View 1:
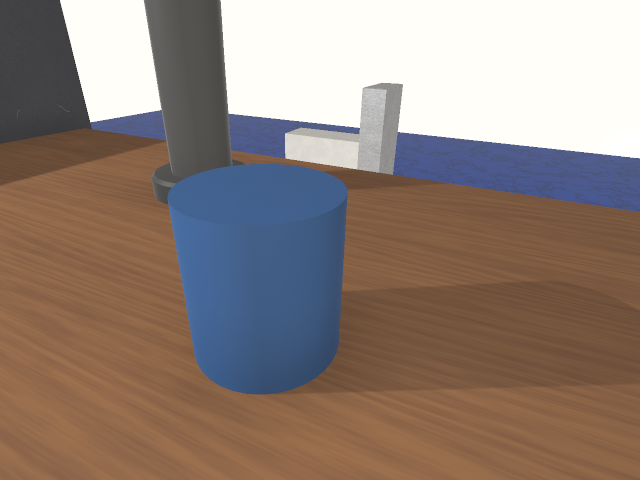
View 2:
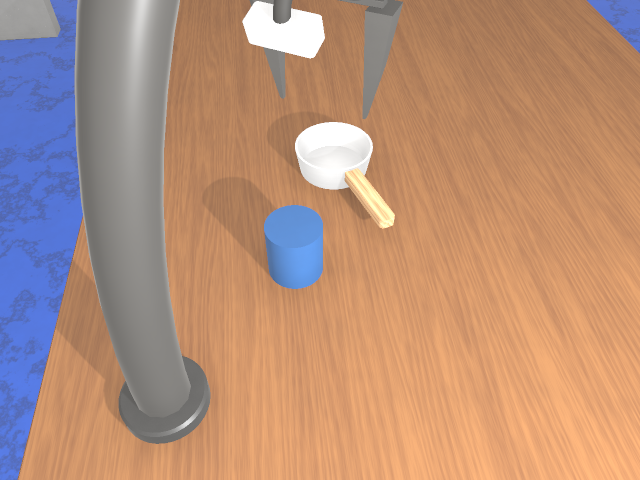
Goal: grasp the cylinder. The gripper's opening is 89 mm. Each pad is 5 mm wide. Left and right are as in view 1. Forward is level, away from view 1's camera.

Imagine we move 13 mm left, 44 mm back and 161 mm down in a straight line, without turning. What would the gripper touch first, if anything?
Nothing
